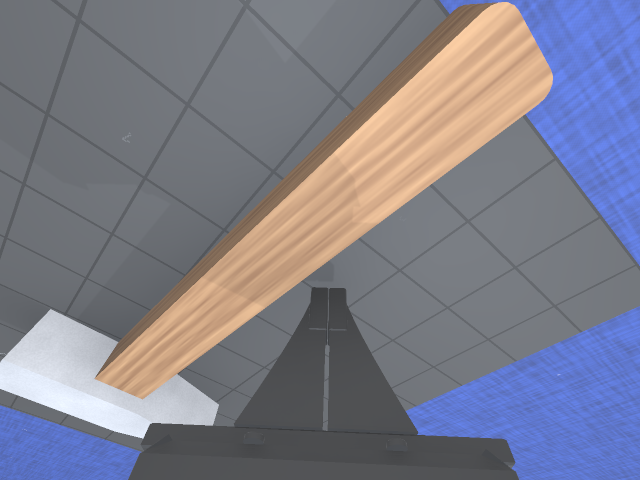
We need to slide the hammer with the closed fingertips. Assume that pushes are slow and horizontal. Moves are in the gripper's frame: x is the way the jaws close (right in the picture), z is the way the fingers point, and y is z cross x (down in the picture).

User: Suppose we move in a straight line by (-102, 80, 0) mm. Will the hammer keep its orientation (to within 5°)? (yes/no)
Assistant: no

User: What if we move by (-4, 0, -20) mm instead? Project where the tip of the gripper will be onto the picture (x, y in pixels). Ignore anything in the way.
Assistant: (316, 335)
